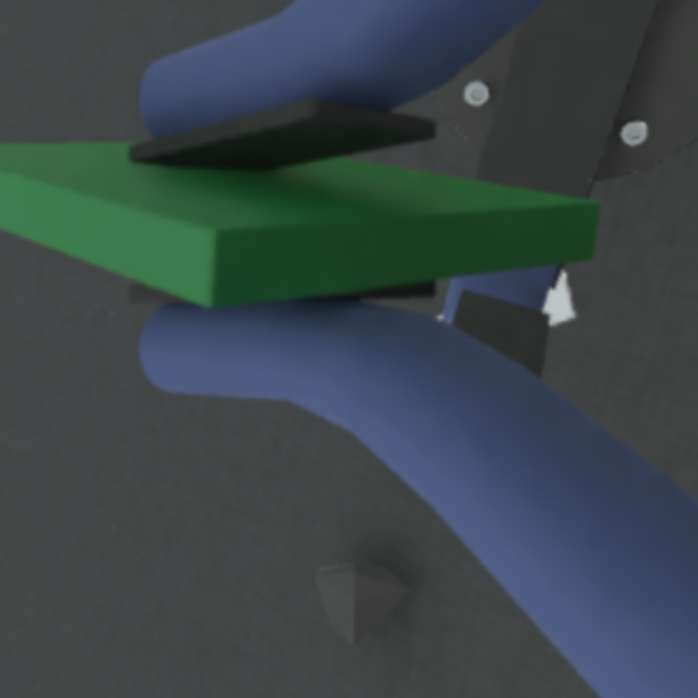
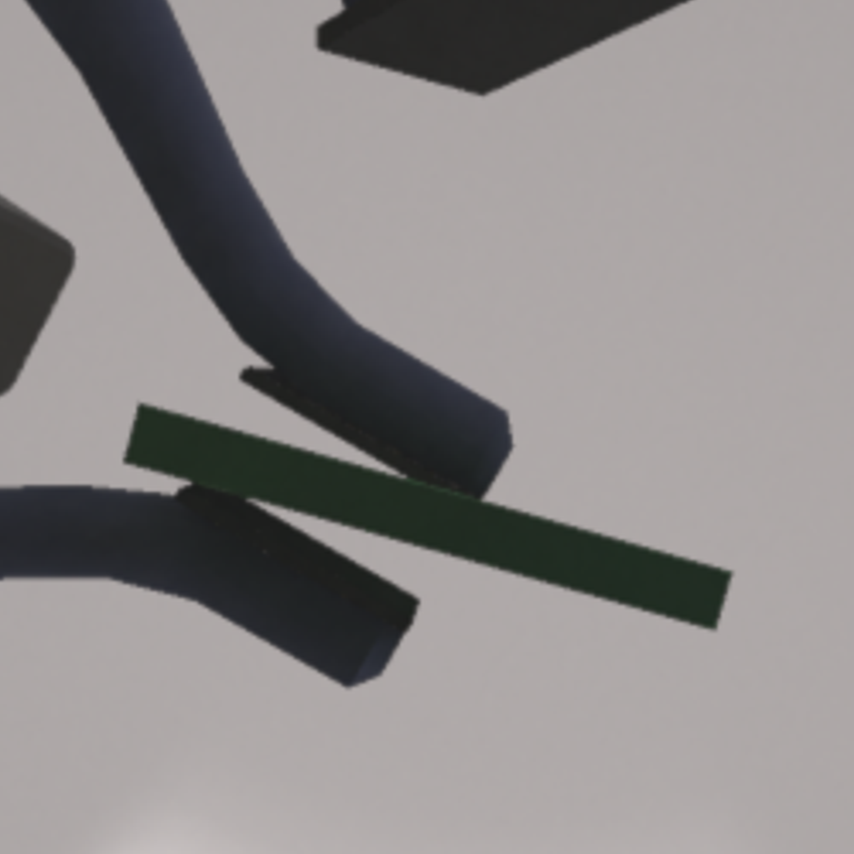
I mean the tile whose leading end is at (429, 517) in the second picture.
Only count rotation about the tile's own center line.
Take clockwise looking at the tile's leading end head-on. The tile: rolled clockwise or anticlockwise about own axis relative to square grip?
anticlockwise
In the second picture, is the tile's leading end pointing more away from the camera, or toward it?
toward
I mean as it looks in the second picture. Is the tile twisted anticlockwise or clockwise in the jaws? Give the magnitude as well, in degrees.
14° anticlockwise
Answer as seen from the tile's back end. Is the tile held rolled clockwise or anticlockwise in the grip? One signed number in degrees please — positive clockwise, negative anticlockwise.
14
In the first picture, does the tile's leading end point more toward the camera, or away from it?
away
